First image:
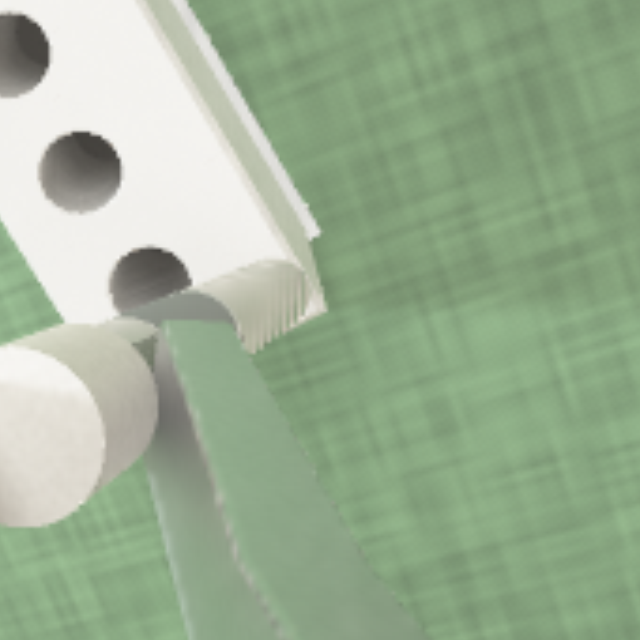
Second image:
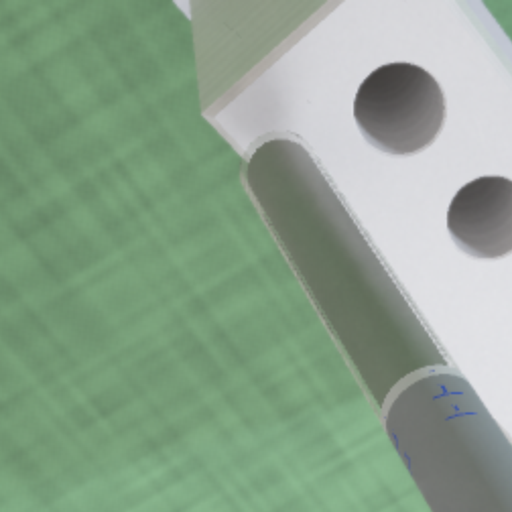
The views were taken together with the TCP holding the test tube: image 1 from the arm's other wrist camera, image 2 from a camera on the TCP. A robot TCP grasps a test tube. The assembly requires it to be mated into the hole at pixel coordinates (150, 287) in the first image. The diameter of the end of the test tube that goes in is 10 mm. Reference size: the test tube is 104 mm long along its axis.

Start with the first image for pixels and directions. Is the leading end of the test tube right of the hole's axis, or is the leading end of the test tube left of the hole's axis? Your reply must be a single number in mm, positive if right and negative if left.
17.1

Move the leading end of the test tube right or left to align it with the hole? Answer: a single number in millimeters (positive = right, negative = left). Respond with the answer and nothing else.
-17.1

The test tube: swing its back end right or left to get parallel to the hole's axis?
Right

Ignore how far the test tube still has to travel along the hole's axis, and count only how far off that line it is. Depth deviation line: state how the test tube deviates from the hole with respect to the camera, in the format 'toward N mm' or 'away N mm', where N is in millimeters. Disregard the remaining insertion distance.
toward 1.7 mm

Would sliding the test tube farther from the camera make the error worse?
No

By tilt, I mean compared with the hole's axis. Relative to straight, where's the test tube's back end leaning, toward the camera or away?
It's leaning toward the camera.

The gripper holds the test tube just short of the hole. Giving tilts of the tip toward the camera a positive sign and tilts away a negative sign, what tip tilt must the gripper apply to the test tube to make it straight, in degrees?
+10°
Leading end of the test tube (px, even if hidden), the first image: (273, 293)
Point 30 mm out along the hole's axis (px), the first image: (137, 350)
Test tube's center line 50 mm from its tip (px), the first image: (194, 337)
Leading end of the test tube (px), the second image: (275, 164)
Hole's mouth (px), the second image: (399, 109)
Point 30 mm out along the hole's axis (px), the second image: (437, 198)
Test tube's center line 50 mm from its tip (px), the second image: (422, 398)
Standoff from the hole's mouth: 7.5 mm
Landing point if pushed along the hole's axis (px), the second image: (271, 143)
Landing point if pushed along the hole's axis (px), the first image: (271, 279)

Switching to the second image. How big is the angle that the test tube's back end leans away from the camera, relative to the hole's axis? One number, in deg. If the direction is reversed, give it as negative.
11

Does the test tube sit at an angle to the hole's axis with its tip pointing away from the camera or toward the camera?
Toward
